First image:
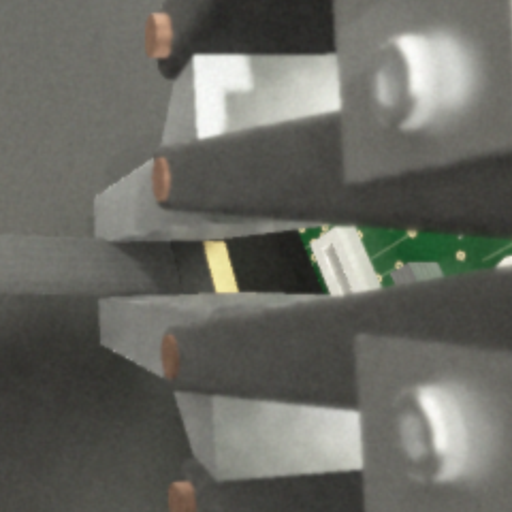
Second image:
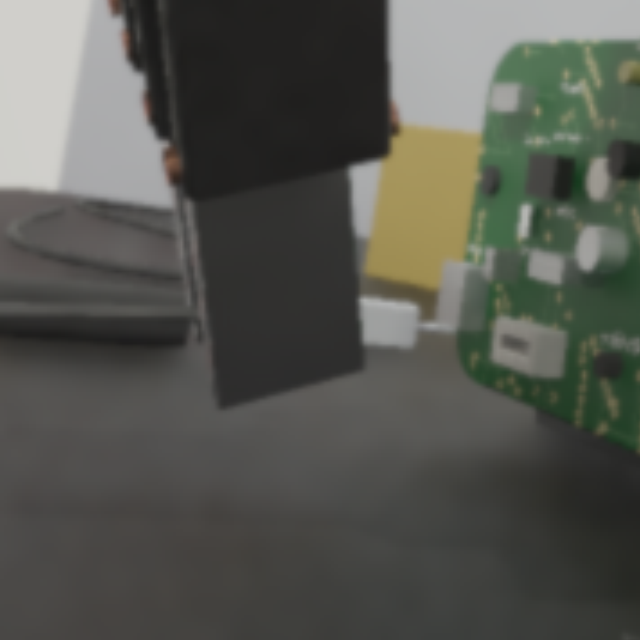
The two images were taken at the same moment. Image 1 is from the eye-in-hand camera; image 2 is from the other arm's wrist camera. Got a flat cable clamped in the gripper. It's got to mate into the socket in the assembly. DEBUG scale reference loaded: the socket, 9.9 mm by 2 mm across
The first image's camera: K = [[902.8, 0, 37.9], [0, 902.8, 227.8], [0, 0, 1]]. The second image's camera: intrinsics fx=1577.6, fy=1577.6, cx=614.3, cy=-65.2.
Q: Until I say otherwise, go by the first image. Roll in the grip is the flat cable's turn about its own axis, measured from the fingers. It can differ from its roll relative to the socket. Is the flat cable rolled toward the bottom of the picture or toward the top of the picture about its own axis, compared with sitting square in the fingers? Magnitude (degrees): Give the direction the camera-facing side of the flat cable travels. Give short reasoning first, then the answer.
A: Across its tip, its midline runs from x=222, y=243 to x=236, y=294
Square in the fingers, that would run from x=229, y=240 to x=229, y=297
So it's rolled about 23° toward the top of the picture
So: 23 deg up
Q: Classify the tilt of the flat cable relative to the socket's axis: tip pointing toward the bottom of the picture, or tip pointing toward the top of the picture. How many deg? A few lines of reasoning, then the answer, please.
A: Tip at x=229, y=268
30 mm back along its center line: x=57, y=265
If it were straight, that would be at x=66, y=272
The difference has a component of 7.9 px toward the top of the picture
At about 7.17 px/mm, that's 7.9 / 7.17 = 1.1 mm
Its tail end leans asin(1.1 / 30) = 2° that way, so its tip points toward the bottom of the picture
So: 2 deg down
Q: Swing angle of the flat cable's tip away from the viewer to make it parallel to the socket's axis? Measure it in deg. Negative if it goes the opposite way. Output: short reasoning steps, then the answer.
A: If it were straight, the flat cable would be seen about 48° from end-on
It's seen about 52° from end-on
Its tail end leans 52 - 48 = 4° away from the viewer, so its tip points toward the viewer
So: 4
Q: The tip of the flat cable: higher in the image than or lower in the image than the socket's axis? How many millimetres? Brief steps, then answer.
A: Tip at x=229, y=268, socket at x=337, y=272
Gap along the axis ≈ 26.8 mm
Pushed straight in, it lands at x=348, y=265
Its miss has a component of 6.2 px toward the top of the picture
Scale that way ≈ 5.85 px/mm
Offset = 6.2 / 5.85 = 1.1 mm
So: 1.1 mm higher
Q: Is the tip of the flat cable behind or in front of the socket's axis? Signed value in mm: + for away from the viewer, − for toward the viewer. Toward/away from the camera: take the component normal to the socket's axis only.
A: -2.3
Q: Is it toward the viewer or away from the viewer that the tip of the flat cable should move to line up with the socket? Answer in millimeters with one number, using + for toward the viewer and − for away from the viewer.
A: -2.3
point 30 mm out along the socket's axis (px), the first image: x=204, y=276
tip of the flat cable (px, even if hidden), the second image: x=348, y=316
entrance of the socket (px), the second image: x=513, y=346
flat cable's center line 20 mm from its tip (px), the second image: x=208, y=314
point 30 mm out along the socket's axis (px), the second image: x=324, y=333
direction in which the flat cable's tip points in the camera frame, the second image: [0.90, 0.12, 0.42]
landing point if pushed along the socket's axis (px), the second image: x=515, y=329
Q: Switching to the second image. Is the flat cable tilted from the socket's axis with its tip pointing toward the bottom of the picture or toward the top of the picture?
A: up
